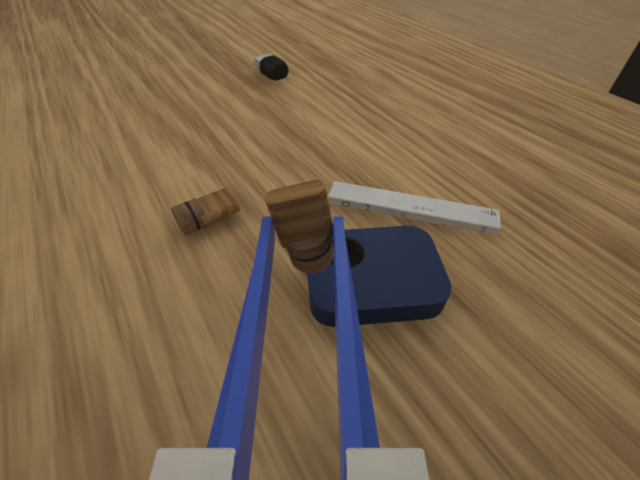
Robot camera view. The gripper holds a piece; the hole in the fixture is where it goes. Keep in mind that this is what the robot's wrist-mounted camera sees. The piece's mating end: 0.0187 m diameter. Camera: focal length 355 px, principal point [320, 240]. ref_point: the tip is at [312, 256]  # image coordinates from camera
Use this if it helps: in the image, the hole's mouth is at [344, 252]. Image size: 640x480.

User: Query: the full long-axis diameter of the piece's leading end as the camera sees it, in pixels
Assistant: 41 px
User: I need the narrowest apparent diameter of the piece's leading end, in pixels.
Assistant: 31 px
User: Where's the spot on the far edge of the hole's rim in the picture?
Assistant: [344, 237]
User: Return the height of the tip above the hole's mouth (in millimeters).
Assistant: 27.4 mm
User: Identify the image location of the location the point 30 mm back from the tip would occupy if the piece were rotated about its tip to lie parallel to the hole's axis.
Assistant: [311, 204]
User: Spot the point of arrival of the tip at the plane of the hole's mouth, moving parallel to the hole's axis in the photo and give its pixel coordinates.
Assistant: [313, 292]
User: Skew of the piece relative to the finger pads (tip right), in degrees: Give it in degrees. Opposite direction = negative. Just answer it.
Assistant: 9.3
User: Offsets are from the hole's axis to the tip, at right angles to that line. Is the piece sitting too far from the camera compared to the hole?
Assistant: No
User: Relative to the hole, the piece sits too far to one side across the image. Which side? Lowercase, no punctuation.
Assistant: left
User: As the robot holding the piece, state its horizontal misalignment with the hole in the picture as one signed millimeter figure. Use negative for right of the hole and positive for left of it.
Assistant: +15.1 mm
